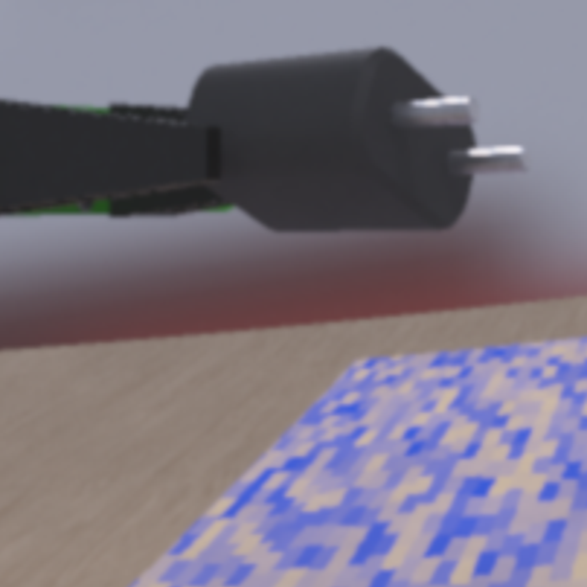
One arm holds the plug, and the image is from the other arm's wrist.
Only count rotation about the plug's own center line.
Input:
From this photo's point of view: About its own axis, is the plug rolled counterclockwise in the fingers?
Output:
no
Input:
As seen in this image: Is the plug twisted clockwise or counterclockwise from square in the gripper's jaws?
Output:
clockwise
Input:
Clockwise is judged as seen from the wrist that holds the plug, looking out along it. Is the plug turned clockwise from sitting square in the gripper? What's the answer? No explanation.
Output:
no
